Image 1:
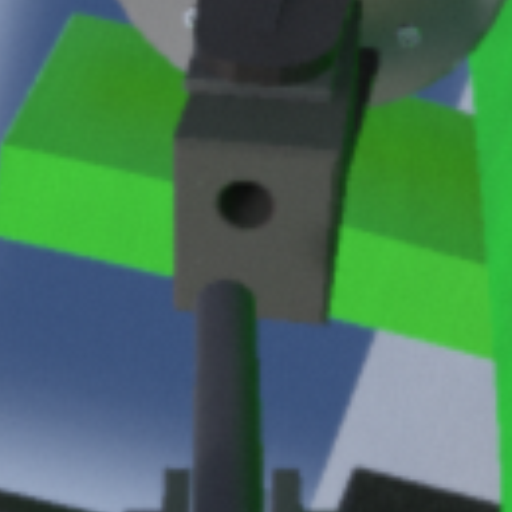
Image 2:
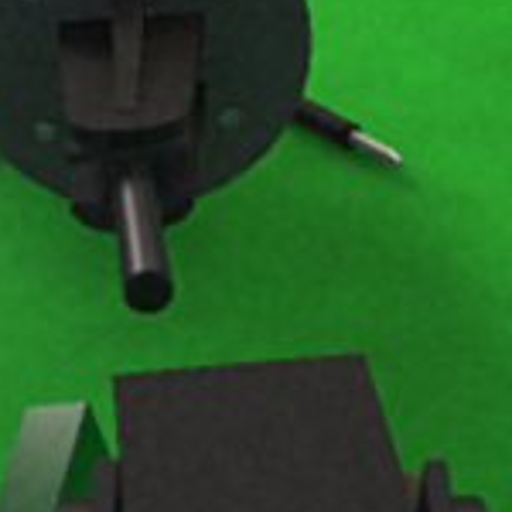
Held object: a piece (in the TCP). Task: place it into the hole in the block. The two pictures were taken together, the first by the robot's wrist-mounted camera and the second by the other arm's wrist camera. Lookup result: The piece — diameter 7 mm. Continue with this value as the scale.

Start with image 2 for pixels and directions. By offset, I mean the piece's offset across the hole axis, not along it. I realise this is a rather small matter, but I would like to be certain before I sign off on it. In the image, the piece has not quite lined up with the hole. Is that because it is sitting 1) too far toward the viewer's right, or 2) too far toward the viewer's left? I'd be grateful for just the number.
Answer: 2

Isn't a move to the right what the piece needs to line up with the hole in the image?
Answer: Yes

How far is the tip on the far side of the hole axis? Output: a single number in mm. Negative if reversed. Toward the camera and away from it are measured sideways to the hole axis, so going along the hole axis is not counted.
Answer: 0.9

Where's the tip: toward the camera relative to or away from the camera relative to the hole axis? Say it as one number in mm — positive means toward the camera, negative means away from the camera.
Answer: -0.9

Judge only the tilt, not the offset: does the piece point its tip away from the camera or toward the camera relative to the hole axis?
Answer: Toward

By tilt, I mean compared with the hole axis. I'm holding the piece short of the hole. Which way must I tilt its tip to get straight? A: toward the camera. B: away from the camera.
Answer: B
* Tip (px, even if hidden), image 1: [225, 301]
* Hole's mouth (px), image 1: [245, 206]
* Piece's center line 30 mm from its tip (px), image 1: [228, 475]
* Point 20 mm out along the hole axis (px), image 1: [225, 288]
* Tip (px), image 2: [148, 293]
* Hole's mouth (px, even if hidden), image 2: [195, 425]
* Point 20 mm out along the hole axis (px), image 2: [178, 320]
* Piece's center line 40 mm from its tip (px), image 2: [132, 180]
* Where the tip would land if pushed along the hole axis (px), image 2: [167, 435]
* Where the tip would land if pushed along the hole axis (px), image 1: [254, 185]
